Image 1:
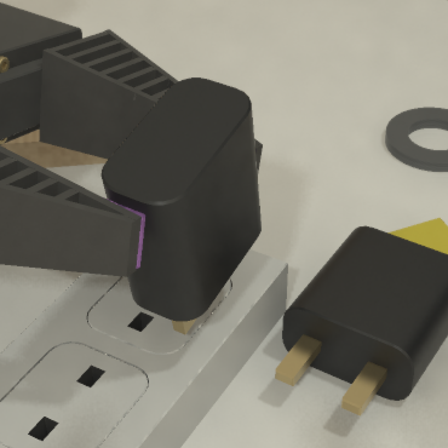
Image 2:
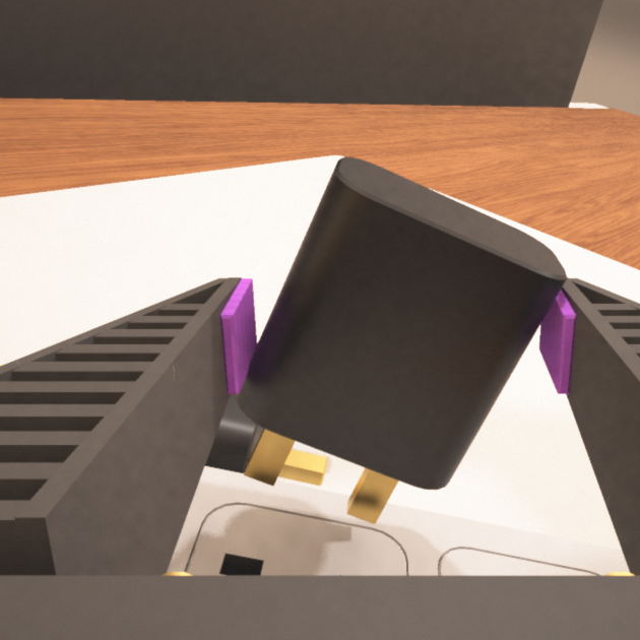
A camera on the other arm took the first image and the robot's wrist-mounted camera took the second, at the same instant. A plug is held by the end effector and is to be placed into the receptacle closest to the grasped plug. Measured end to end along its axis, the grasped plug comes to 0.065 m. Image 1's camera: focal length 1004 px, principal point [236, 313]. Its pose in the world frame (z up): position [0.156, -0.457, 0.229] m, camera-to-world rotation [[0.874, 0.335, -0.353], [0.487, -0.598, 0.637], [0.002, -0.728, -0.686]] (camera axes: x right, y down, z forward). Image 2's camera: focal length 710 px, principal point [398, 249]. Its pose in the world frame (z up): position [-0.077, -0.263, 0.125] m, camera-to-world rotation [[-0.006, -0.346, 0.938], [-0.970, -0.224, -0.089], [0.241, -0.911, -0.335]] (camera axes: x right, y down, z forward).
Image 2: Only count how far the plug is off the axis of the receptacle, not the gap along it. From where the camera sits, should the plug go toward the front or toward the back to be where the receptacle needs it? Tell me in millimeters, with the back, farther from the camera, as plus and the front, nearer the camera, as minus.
-14.9 mm
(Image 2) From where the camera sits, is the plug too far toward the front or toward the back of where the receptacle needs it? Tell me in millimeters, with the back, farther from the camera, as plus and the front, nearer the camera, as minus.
+14.9 mm
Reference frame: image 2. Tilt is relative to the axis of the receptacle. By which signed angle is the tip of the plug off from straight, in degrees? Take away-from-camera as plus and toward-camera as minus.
-2°
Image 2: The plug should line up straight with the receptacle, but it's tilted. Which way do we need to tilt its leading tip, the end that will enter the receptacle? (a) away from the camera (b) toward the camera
a
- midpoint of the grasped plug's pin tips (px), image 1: [204, 298]
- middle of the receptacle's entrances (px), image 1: [160, 300]
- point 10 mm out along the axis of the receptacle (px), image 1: [159, 275]
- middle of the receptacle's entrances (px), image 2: [300, 578]
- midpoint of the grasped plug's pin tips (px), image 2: [310, 495]
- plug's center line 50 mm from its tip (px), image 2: [415, 286]
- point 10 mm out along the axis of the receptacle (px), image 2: [311, 536]
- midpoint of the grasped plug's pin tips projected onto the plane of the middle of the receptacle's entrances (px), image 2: [304, 520]
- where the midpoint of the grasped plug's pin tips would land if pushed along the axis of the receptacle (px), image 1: [204, 314]
